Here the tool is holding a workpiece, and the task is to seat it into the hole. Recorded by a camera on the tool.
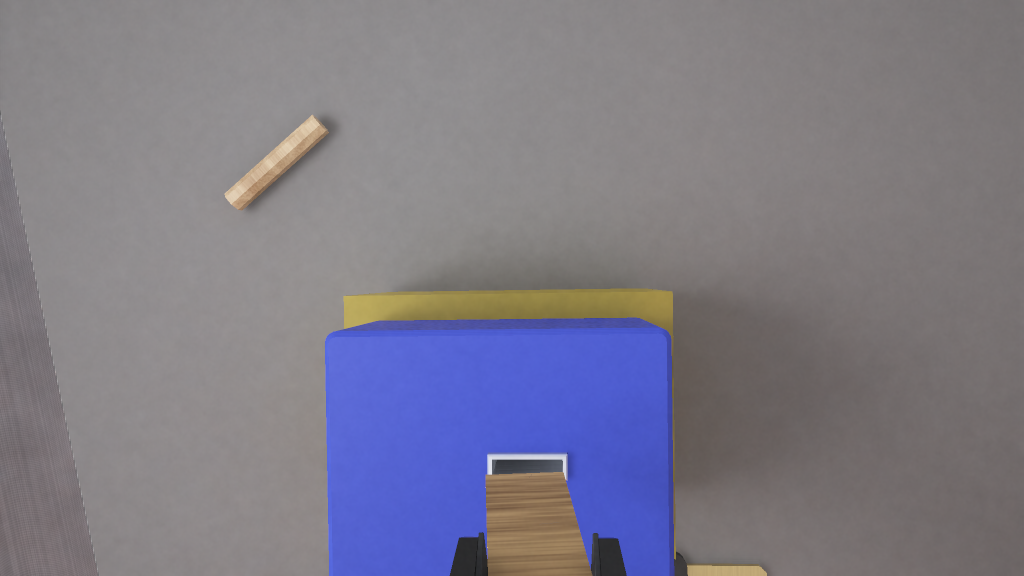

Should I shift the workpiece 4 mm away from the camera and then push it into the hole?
No. Swing the workpiece's tail end 7° left and 9° toward the camera, pivoting on its tip. Then make that move, and push it straight in.
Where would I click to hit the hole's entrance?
(527, 467)
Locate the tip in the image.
(524, 480)
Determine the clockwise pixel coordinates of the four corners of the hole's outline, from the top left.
(491, 459), (562, 459), (562, 476), (492, 476)
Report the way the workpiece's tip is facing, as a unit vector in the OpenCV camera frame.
[-0.05, -0.18, 0.98]
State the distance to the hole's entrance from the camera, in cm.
18.3 cm
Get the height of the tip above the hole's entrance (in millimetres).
24 mm
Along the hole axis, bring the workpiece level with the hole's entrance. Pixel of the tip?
(527, 452)
